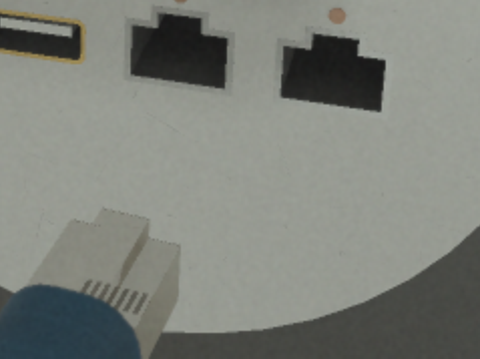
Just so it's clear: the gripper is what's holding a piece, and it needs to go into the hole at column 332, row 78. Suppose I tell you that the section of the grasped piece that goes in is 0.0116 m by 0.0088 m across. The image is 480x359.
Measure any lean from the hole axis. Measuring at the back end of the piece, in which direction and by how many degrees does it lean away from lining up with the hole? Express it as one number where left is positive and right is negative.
+5°
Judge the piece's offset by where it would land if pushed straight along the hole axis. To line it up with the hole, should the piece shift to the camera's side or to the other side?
the camera's side
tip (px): [125, 258]
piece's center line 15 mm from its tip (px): [72, 346]
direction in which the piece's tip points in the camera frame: [0.41, -0.33, 0.85]
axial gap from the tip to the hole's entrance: 40.5 mm
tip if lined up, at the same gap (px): [284, 267]
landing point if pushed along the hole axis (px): [201, 77]
